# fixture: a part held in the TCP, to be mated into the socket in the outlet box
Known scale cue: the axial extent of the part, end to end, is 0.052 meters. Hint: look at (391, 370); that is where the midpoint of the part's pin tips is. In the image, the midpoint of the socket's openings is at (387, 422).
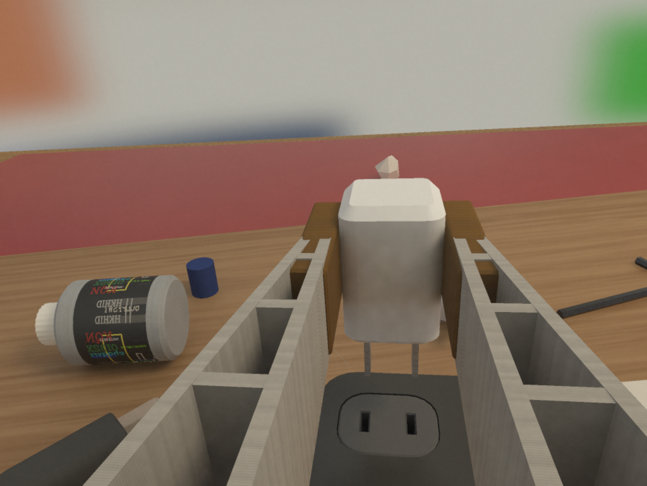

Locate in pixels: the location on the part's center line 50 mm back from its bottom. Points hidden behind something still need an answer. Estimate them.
(391, 200)
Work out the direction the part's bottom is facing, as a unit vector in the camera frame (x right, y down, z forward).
[0.06, 0.90, 0.43]
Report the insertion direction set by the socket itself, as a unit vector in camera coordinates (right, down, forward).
[0.06, 0.90, 0.43]
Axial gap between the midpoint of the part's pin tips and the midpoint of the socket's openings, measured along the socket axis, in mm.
13.2 mm
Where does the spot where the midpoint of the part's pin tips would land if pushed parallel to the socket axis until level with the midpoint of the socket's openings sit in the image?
(391, 406)
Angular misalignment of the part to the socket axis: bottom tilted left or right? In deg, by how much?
0°
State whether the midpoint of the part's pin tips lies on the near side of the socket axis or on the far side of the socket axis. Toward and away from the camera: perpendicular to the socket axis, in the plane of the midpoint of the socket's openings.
Far side
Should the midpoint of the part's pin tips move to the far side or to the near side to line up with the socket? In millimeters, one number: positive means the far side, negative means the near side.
-6.1
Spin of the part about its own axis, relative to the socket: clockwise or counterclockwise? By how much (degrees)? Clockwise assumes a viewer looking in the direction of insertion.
0°
